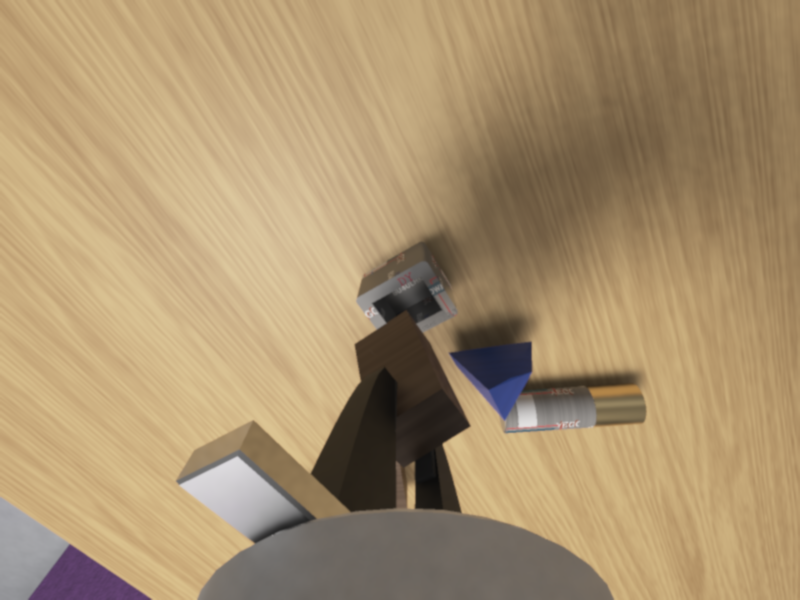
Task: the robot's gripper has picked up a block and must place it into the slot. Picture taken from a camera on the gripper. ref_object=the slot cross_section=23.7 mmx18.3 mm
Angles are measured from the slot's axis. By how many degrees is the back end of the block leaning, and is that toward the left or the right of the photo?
12°, toward the right.
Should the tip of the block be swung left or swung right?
It should be swung right.
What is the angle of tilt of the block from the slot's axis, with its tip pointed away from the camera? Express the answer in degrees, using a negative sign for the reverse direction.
+1
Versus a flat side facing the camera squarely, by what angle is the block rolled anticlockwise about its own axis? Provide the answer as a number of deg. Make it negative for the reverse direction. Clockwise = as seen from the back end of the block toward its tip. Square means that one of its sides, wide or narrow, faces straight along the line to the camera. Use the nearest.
+17
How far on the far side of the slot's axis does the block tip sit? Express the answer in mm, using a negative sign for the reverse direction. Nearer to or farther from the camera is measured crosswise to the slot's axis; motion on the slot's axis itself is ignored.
+3.8
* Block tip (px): [392, 343]
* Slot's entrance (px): [407, 306]
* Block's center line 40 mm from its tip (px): [417, 418]
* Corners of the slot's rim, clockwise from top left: [371, 303], [420, 276], [442, 310], [394, 335]
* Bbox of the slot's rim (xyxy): [371, 276, 442, 335]
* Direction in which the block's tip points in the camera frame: [-0.21, -0.43, 0.88]
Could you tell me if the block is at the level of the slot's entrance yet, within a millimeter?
No
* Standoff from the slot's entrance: 22.0 mm
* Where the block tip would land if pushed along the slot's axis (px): [394, 314]
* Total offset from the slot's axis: 6.6 mm
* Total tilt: 12°
